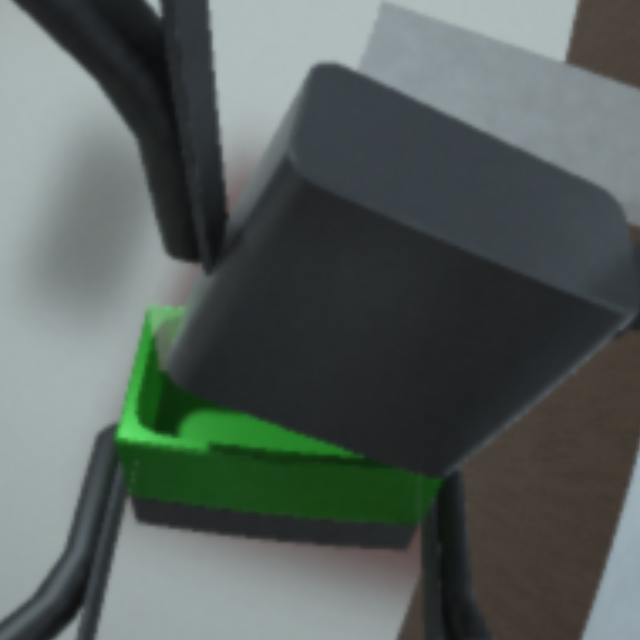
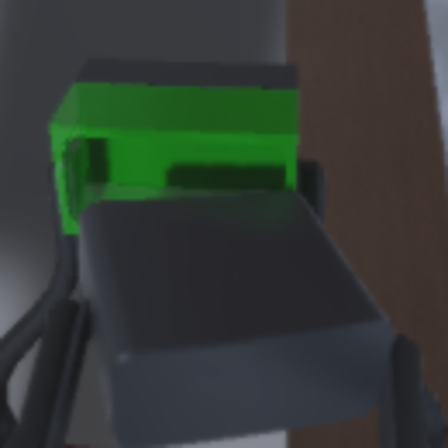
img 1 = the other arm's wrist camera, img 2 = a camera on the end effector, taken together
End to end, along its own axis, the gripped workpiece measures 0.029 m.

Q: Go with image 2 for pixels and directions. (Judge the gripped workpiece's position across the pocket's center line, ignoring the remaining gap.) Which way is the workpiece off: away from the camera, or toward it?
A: away
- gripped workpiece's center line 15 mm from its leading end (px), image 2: (221, 310)

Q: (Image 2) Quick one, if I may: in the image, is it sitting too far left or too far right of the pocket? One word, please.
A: right

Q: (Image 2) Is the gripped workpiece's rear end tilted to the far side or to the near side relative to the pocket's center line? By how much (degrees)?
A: 6 degrees to the near side

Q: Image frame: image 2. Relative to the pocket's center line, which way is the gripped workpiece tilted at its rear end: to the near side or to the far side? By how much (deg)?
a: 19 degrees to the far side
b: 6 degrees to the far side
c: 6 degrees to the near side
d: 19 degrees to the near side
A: c
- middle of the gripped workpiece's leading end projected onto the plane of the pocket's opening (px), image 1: (316, 415)
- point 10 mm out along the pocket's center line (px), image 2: (163, 230)
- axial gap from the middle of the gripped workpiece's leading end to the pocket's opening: 7.7 mm
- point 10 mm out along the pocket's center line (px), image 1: (291, 335)
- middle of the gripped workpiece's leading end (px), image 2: (192, 242)
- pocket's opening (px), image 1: (286, 387)
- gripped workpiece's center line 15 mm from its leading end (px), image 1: (393, 293)

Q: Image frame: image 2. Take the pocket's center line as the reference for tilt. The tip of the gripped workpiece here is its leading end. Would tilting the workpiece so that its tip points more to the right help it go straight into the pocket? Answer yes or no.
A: yes

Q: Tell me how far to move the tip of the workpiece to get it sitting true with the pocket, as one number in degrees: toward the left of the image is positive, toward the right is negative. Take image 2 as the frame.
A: -19°
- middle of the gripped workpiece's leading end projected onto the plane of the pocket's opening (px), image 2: (199, 210)
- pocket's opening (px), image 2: (173, 190)

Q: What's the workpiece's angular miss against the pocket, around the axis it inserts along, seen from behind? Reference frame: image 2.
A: 6 degrees clockwise

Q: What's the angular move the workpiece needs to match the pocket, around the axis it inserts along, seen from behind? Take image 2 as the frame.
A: 6 degrees counterclockwise
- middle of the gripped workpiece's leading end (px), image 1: (322, 378)
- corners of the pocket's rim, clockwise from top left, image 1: (157, 313), (427, 341), (431, 461), (129, 430)
